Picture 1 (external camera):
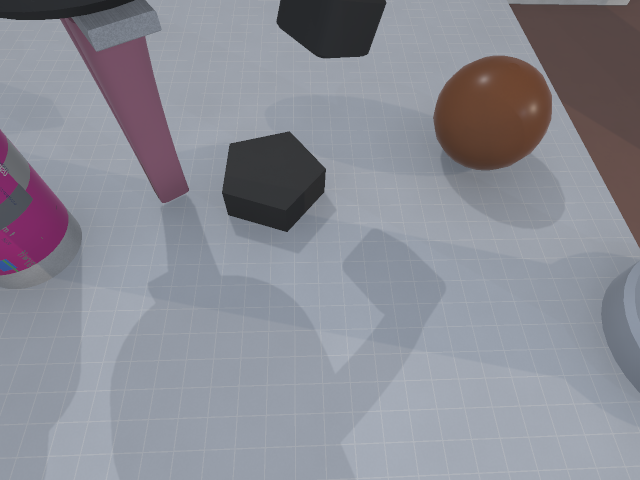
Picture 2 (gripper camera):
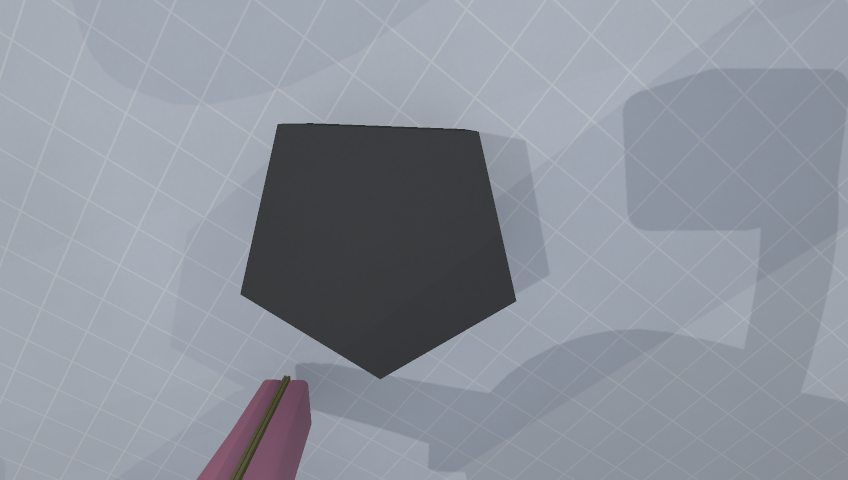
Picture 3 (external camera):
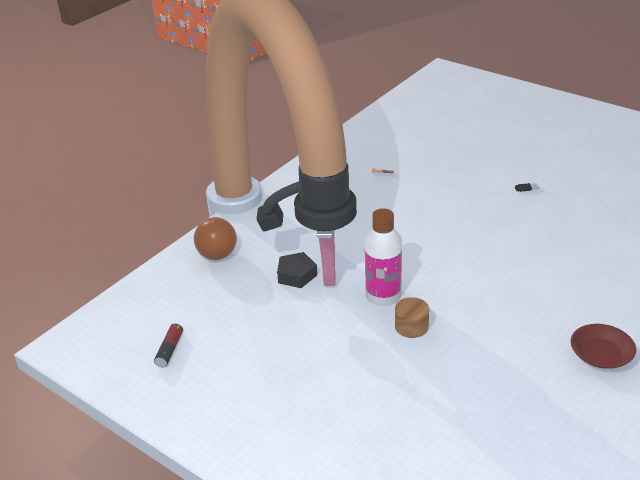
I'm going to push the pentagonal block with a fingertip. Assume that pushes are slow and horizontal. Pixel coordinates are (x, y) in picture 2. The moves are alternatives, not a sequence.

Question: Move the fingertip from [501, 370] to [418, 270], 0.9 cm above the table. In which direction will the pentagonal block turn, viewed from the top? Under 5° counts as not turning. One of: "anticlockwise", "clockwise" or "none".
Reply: none

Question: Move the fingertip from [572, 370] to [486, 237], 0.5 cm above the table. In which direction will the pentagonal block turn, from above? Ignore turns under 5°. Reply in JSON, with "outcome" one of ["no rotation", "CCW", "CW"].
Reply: {"outcome": "CCW"}

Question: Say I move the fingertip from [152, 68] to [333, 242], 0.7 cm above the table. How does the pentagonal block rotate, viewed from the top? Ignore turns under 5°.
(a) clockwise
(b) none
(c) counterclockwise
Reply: c
